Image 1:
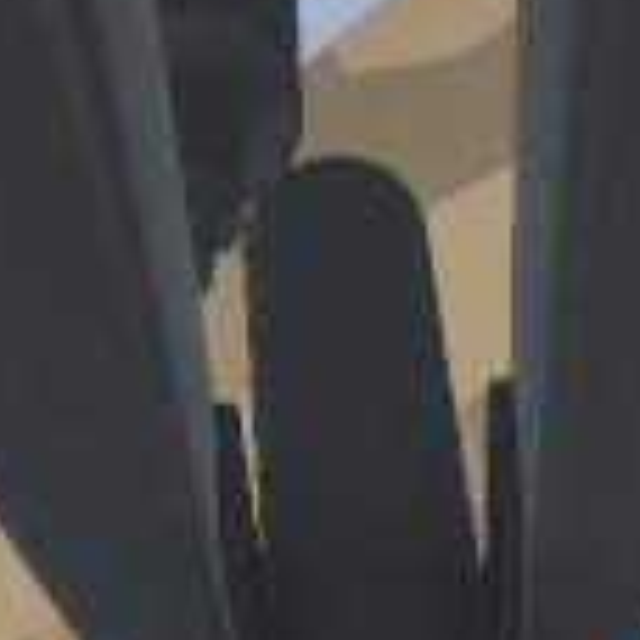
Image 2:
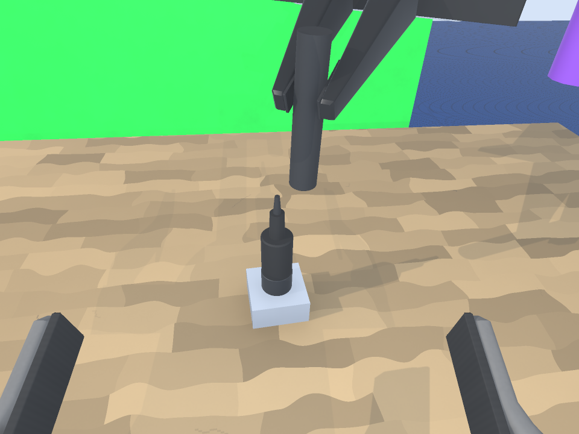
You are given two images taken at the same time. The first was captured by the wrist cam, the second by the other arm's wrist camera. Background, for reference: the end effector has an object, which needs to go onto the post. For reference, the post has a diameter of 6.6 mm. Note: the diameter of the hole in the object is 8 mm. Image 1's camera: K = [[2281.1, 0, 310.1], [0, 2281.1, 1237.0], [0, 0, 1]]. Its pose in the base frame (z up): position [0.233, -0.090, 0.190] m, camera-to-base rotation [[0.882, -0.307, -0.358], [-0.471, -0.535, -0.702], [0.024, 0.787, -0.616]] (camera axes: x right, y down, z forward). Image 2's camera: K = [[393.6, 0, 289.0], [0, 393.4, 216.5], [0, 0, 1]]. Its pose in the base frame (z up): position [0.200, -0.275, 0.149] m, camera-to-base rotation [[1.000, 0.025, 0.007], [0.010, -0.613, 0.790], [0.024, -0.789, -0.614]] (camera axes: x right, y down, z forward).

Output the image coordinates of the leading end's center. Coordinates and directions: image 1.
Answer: (334, 244)
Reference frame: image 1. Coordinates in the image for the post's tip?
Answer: (195, 282)
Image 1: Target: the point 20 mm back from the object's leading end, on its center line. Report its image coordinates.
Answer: (357, 450)
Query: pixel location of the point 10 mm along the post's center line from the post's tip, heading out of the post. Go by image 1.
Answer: (194, 376)
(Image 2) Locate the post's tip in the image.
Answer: (277, 196)
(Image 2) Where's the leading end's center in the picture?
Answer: (302, 183)
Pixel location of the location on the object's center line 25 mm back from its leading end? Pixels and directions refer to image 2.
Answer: (307, 121)
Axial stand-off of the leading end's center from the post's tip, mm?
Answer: 5.5 mm
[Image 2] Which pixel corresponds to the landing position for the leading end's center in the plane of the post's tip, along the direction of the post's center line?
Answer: (302, 195)
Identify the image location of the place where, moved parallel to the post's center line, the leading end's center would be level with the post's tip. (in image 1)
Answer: (332, 194)
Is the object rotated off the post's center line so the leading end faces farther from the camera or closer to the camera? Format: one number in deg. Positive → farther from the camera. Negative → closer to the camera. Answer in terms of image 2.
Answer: 1
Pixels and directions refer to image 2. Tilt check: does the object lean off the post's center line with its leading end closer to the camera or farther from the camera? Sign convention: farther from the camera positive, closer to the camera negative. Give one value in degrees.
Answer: 1
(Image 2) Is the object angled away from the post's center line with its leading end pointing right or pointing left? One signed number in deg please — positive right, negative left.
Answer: -1
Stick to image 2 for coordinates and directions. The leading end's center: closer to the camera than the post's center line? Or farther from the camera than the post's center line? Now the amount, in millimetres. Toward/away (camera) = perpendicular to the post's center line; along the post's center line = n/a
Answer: 0.9 mm farther
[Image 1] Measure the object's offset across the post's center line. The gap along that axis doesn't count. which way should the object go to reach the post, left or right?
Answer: left
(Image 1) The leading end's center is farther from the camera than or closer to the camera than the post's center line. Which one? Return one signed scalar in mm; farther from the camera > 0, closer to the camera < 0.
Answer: -5.2
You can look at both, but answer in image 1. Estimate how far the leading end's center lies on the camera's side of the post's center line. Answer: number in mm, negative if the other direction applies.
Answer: 5.2
